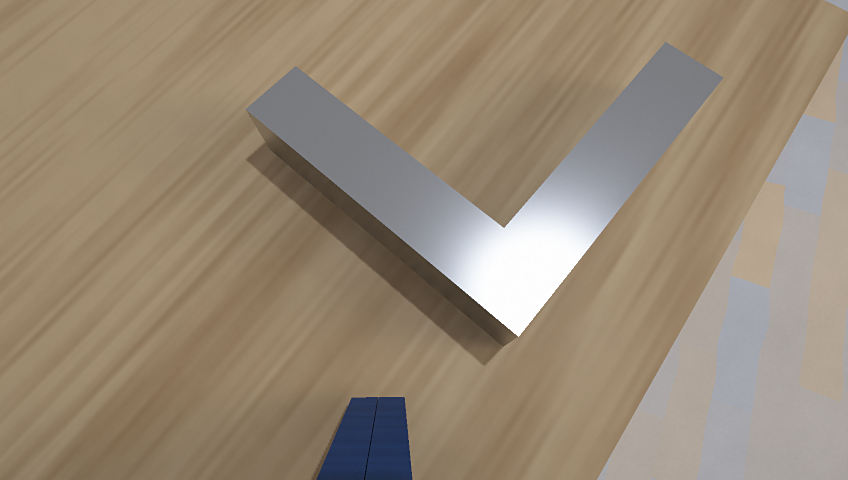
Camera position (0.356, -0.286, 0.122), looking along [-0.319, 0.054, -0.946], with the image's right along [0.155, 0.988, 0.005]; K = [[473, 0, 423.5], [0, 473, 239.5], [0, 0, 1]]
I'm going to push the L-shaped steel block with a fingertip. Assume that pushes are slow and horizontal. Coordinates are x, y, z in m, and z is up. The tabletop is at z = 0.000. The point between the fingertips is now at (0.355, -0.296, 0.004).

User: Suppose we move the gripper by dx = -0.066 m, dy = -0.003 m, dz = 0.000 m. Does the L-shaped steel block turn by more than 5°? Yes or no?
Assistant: Yes

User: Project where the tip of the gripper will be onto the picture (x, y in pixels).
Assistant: (338, 158)

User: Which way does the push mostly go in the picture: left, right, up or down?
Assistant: up

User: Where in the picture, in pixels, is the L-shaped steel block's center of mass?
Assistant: (492, 187)
